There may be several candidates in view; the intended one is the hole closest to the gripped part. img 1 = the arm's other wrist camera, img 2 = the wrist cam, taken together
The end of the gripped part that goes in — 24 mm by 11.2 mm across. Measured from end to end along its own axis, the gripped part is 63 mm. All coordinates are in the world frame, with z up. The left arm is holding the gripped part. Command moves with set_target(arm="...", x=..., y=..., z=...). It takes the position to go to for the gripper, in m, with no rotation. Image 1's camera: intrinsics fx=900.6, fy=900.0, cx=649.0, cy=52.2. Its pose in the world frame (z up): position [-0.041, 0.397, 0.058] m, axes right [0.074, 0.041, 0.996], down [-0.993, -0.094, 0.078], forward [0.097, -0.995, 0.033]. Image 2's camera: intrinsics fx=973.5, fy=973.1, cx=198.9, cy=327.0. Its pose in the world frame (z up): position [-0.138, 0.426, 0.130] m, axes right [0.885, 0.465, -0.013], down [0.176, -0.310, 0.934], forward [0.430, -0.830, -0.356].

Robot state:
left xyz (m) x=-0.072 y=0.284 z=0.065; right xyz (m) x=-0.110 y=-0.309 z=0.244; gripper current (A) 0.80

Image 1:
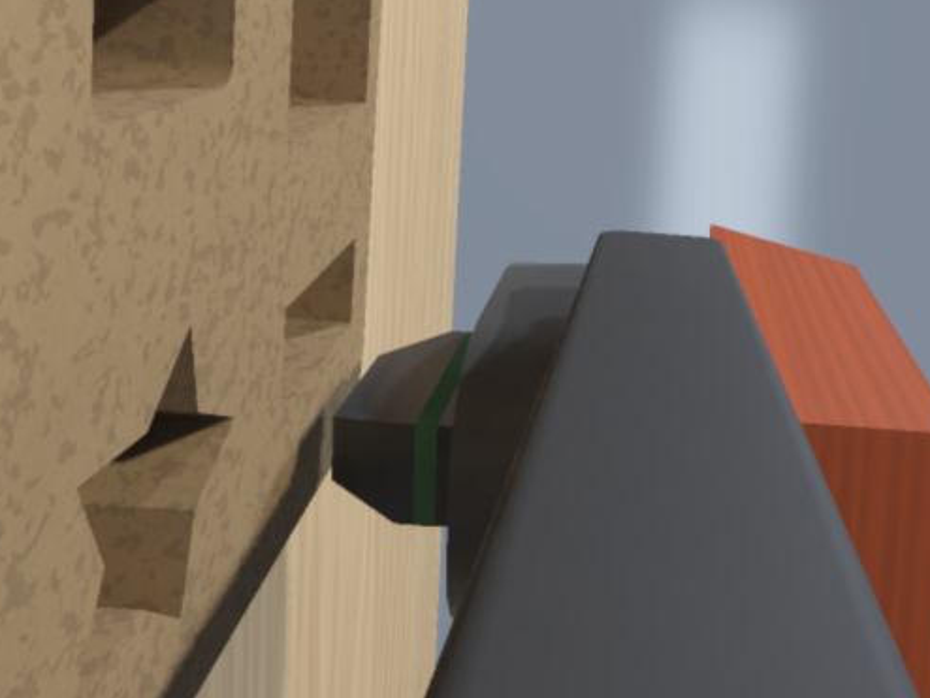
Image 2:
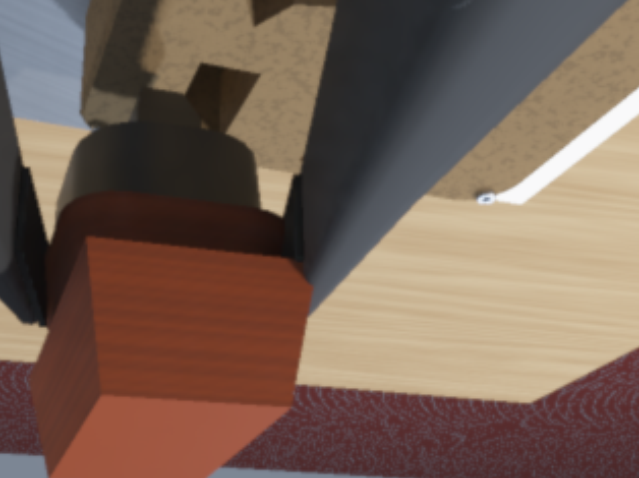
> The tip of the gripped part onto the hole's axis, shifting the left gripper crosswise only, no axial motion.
set_target(arm="left", x=-0.061, y=0.286, z=0.065)

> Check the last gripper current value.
0.80 A
